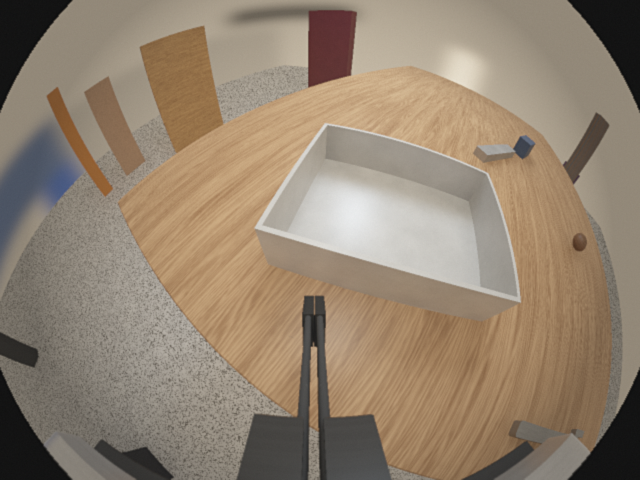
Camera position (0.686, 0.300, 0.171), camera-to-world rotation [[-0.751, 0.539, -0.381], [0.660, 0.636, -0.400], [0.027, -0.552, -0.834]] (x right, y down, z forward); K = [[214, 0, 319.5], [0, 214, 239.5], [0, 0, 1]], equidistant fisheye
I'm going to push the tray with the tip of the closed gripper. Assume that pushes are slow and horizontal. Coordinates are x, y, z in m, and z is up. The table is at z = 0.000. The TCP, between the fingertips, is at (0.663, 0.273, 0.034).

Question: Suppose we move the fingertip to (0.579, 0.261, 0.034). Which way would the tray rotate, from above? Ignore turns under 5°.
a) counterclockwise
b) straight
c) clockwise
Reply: b
